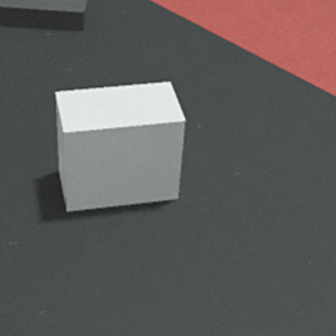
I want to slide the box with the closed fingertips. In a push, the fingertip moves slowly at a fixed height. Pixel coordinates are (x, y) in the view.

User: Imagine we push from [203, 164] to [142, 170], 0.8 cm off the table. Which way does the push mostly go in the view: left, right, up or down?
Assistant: left

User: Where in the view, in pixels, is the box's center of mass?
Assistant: [118, 146]

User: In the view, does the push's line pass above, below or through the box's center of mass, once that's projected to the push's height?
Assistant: Through it

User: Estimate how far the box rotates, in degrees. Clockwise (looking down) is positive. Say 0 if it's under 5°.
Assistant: 0
